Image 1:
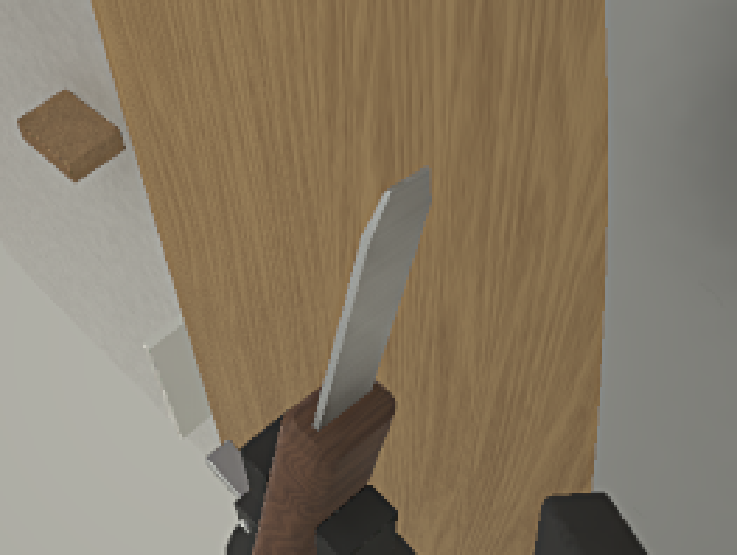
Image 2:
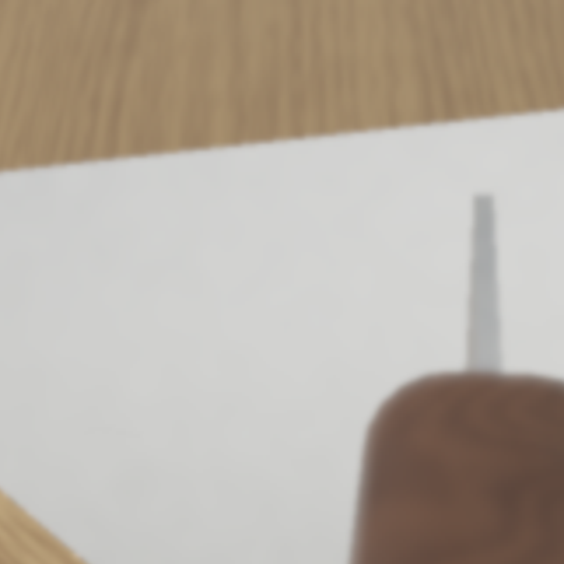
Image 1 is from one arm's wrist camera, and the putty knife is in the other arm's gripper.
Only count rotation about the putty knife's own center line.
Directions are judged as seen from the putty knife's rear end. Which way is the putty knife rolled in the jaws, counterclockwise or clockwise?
Clockwise
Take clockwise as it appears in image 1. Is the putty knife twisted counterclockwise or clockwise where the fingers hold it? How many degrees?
Counterclockwise, 4°
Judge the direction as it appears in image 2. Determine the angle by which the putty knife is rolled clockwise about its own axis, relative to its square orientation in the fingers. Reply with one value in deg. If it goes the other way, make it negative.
4
